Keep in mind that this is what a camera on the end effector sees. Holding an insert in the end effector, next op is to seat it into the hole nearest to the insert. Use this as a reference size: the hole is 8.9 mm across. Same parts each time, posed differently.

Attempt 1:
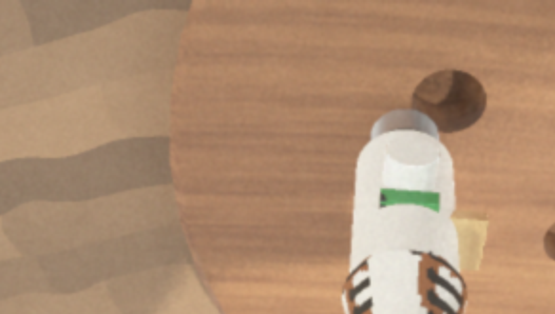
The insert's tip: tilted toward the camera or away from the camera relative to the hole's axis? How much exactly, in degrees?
0.0°

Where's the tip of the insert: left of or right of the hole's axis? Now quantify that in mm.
left, 5.6 mm

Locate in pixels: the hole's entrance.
(449, 101)

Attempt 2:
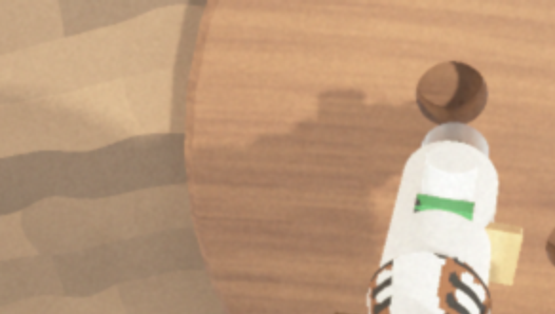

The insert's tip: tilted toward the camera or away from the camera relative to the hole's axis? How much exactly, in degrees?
toward, 5.5°

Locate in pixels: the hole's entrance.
(451, 94)

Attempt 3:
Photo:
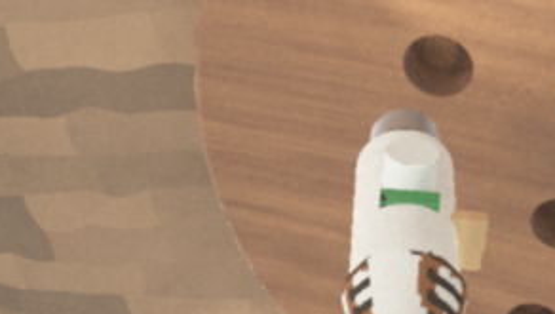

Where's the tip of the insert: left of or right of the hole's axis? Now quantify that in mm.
left, 0.2 mm

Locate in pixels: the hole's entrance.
(438, 66)

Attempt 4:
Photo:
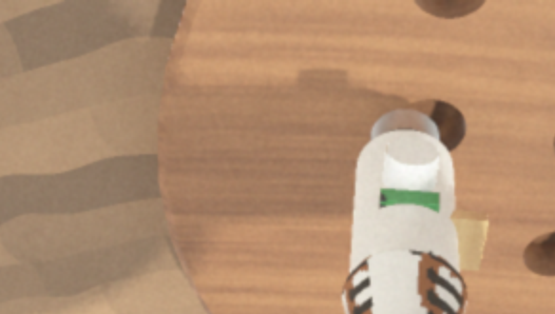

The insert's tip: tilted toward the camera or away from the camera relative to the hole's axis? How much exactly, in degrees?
away, 3.9°

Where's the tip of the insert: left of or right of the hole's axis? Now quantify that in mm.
left, 2.9 mm

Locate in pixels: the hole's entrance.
(429, 129)

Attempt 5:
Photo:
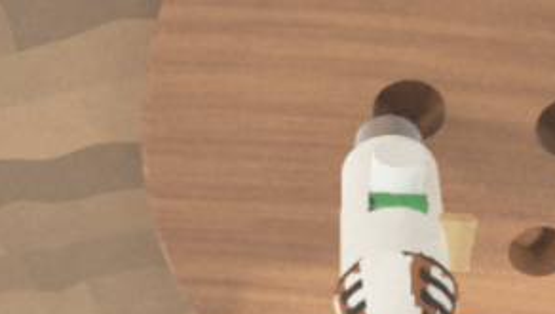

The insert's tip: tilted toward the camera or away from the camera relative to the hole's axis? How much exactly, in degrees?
0.0°

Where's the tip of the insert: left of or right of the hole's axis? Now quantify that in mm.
left, 2.5 mm

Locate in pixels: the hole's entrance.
(409, 111)

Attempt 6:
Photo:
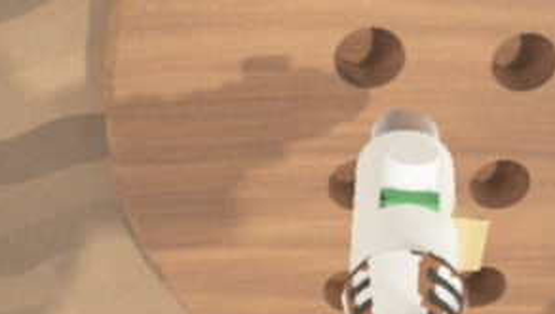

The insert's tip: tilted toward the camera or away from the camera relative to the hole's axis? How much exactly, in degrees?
away, 2.1°

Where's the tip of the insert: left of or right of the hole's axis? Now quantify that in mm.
right, 1.8 mm

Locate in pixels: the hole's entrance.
(369, 58)

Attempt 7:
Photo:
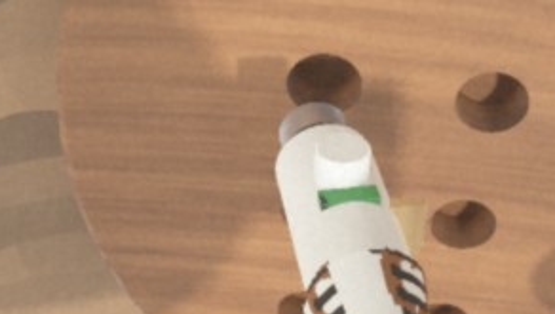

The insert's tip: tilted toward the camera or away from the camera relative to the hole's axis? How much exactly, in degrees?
away, 2.5°

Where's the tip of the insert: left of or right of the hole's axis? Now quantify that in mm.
left, 0.7 mm

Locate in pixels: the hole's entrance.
(324, 85)

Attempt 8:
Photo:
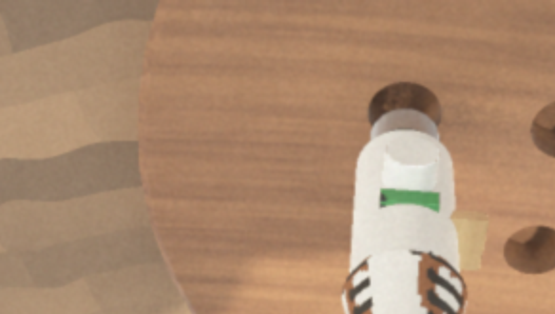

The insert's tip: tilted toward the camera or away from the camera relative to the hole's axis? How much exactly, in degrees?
0.0°

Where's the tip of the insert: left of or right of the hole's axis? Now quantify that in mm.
0.0 mm

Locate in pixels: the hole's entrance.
(404, 113)
